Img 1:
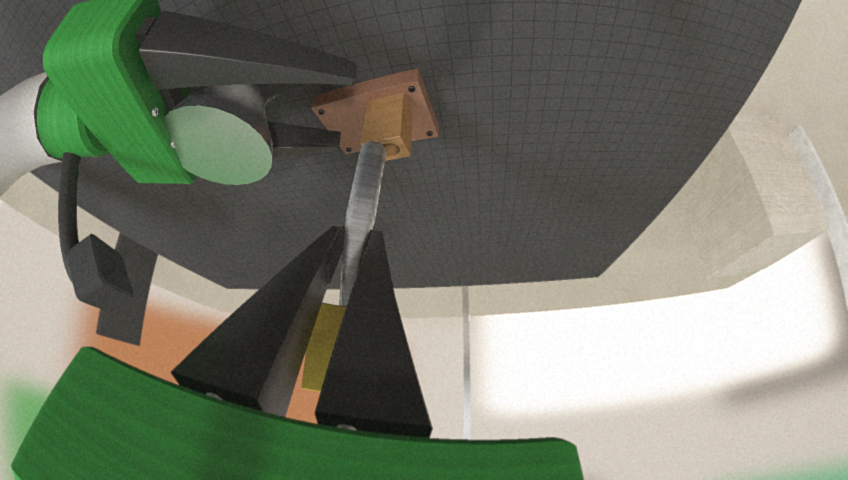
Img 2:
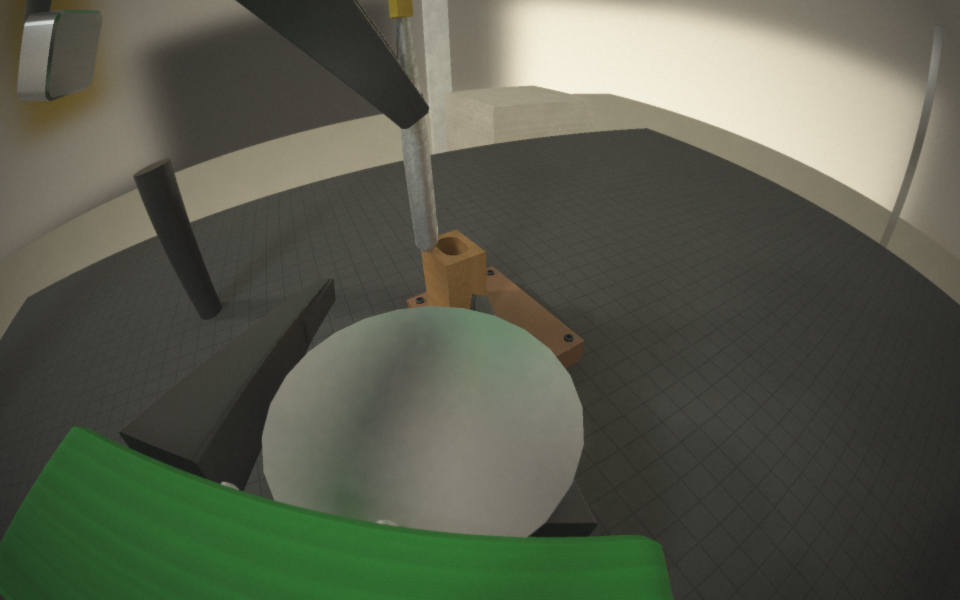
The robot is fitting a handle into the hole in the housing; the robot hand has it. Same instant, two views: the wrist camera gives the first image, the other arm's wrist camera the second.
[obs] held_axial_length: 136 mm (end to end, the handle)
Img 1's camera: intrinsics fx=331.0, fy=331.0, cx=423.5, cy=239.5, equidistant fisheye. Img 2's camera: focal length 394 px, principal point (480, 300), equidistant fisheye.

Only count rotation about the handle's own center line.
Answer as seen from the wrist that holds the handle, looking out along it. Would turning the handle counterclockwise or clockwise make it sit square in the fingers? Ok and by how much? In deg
Counterclockwise, 13°
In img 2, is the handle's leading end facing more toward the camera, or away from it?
Away
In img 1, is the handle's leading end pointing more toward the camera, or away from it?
Away
